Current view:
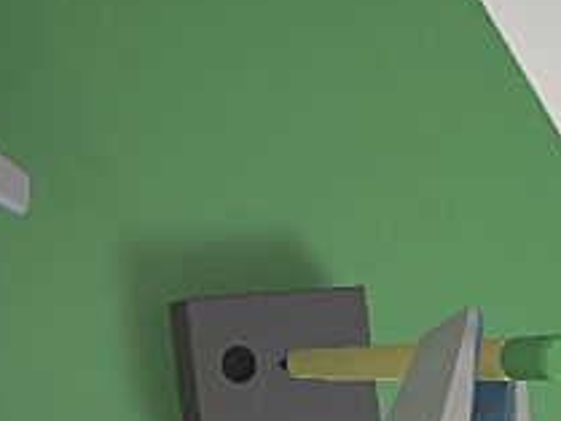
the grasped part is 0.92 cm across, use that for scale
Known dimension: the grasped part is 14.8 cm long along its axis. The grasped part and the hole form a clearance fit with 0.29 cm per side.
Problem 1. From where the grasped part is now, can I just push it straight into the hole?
Yes. It's lined up and straight, so slide it straight in.
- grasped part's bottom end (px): (275,364)
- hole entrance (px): (239,364)
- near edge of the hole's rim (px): (221,364)
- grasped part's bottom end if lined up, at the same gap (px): (275,364)
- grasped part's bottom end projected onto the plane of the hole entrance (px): (239,364)
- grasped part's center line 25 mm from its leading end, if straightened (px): (303,363)
